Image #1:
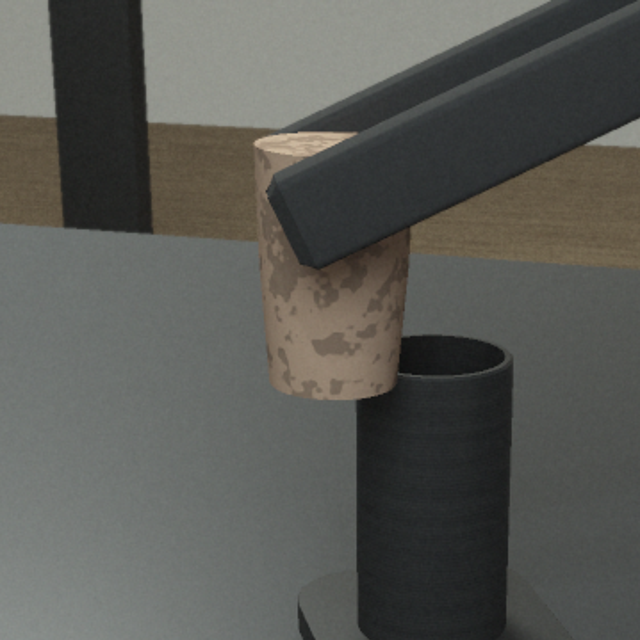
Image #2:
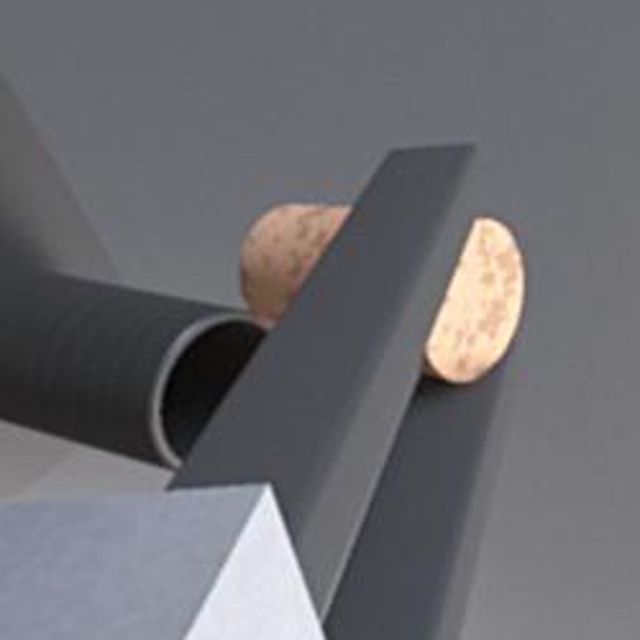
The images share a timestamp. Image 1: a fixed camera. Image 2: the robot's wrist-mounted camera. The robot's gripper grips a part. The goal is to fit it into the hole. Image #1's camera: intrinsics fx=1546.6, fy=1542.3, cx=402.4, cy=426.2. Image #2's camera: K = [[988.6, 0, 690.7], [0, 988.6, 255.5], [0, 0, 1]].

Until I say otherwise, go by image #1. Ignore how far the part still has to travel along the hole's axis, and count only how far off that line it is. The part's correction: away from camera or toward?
Away from the camera.

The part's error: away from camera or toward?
Toward the camera.

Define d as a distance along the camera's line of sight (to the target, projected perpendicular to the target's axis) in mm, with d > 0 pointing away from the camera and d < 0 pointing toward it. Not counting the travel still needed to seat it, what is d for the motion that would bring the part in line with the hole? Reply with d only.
13.9

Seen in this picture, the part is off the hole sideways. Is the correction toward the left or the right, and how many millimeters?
Toward the right, 15.0 mm

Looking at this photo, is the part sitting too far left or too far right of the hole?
It's sitting too far left.

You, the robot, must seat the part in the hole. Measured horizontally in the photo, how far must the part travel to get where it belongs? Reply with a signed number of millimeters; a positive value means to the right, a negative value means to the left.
+15.0 mm
